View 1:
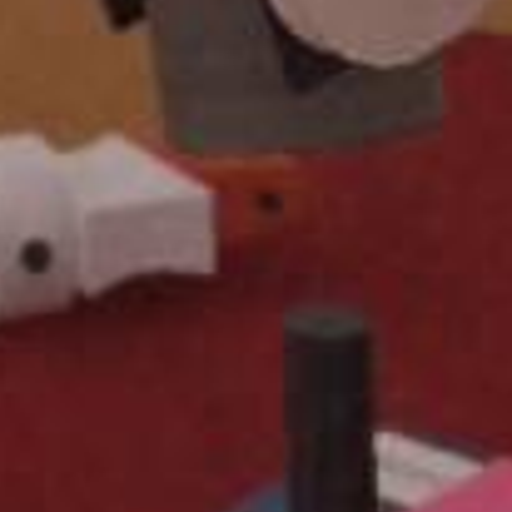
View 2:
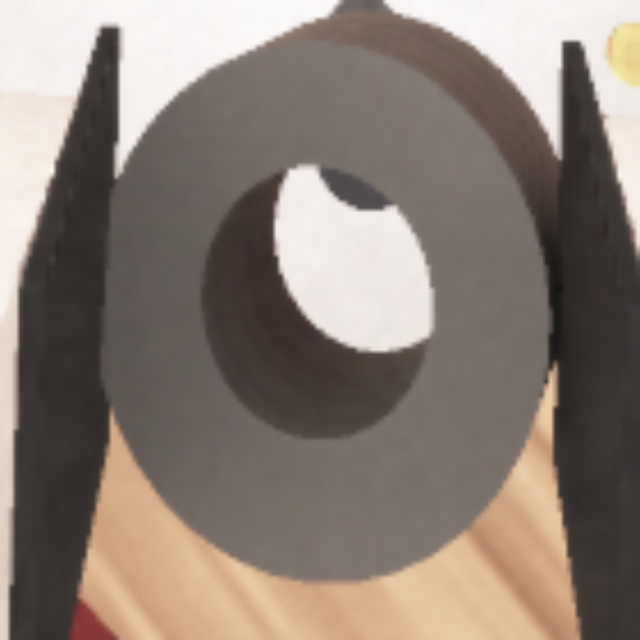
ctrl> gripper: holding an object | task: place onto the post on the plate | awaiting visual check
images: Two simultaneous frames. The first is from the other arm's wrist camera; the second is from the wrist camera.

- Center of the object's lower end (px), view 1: (303, 130)
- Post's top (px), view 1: (326, 319)
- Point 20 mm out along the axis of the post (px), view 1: (320, 95)
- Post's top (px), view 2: (370, 145)
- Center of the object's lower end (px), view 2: (373, 232)
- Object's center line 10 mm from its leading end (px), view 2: (340, 271)
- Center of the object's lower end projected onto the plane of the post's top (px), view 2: (370, 177)
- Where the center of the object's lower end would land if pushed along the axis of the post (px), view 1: (309, 324)
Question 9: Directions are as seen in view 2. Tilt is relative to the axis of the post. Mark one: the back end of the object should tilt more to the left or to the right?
right
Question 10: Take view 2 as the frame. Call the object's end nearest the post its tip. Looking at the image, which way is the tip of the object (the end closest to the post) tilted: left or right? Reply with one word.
right
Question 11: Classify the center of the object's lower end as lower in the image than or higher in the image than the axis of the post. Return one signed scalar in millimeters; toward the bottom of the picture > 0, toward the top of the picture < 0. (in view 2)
+1.9
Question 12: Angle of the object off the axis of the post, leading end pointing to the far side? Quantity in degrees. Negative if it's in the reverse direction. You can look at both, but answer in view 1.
-9
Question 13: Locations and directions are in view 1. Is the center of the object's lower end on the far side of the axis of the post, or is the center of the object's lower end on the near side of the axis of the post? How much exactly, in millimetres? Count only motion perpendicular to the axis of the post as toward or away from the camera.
1.2 mm to the near side
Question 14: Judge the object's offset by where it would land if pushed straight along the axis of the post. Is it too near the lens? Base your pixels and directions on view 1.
Yes
